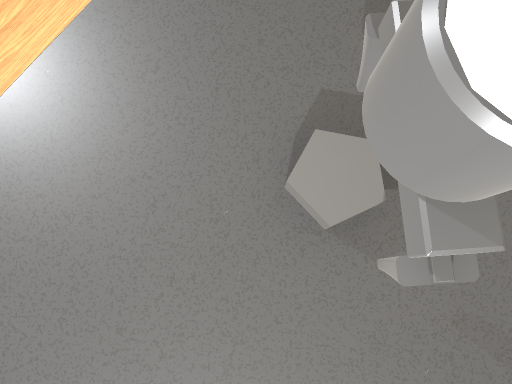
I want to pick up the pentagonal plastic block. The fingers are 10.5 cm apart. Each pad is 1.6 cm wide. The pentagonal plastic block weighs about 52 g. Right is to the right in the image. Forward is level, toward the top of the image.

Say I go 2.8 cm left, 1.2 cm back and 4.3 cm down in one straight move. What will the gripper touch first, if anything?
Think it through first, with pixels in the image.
Path of the gripper's tip: (379, 171) to (323, 202)
Height above the table: 3.1 cm to -1.2 cm
After 4.0 cm, a finger hits the table at (336, 115).
Answer: The table
